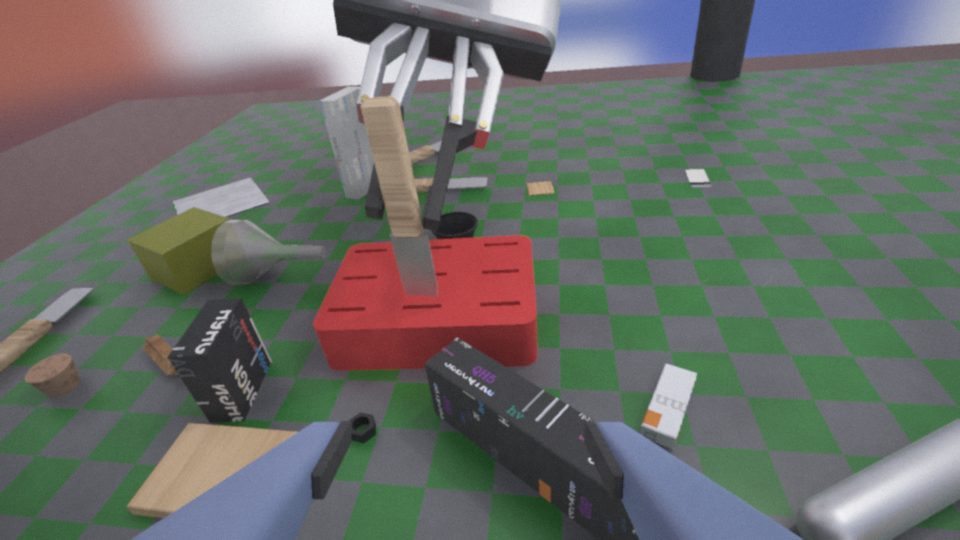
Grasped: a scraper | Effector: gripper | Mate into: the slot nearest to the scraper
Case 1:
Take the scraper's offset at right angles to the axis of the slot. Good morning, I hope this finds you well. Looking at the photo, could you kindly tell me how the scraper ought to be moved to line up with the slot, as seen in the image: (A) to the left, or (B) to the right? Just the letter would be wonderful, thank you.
A
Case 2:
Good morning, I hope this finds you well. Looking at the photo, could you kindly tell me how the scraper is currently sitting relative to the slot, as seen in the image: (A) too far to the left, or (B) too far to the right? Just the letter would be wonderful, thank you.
B
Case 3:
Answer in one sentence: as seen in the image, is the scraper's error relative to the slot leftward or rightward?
Its error is rightward.
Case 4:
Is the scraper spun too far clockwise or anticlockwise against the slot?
clockwise
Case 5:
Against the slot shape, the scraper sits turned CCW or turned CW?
CW
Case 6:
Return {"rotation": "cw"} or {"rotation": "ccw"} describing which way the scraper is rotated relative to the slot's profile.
{"rotation": "cw"}
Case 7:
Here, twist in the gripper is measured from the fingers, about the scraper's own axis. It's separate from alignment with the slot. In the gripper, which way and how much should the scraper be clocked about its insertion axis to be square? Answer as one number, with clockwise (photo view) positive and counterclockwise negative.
-11°
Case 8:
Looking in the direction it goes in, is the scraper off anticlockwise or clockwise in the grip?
clockwise
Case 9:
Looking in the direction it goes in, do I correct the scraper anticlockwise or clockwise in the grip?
anticlockwise
